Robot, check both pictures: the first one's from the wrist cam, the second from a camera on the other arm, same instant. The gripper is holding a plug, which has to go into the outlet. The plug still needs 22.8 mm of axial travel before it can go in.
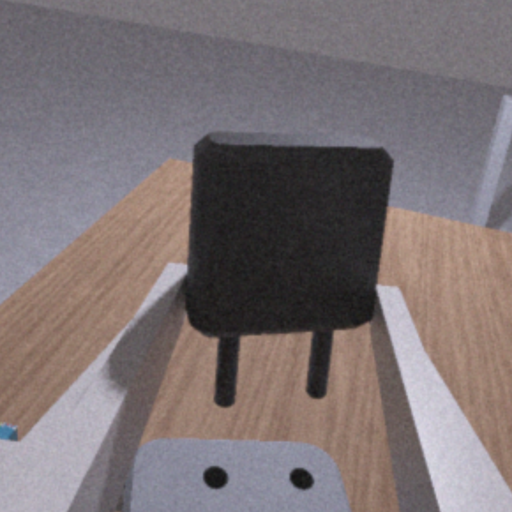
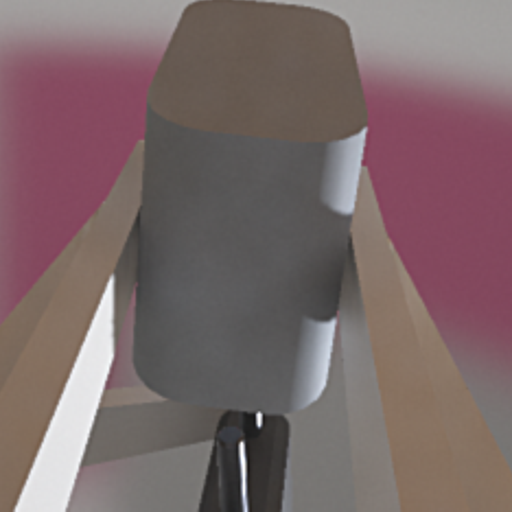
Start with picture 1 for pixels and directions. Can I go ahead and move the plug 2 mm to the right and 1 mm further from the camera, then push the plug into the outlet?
Not yet. Tilt the plug's tail end 7° to the right and 6° nearer to the camera, pivoting on its tip. Turn it 5° clockwise, as seen from its tail end. Then make that move, and slide it straight in.
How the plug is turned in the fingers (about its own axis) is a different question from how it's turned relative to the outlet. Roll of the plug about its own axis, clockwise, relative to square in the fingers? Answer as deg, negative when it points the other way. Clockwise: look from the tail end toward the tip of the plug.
-18
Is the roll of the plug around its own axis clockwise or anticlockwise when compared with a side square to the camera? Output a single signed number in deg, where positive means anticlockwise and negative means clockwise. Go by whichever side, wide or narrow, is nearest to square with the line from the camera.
18
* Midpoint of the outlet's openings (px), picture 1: (259, 478)
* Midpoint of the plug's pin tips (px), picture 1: (271, 398)
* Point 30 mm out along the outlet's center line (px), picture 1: (287, 368)
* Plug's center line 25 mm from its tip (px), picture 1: (281, 284)
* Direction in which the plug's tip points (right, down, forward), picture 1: [-0.08, 0.97, 0.23]
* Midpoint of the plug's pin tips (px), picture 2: (239, 389)
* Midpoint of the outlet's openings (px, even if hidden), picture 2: (255, 271)
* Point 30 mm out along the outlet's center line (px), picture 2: (239, 413)
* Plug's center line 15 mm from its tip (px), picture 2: (242, 463)
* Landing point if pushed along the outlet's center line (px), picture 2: (251, 279)
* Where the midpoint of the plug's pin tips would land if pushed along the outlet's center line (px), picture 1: (250, 480)
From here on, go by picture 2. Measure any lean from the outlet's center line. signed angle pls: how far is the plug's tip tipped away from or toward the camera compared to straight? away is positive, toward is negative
+5°
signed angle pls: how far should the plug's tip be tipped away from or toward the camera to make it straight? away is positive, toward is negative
-5°
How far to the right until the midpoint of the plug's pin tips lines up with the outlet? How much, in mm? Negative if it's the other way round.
0
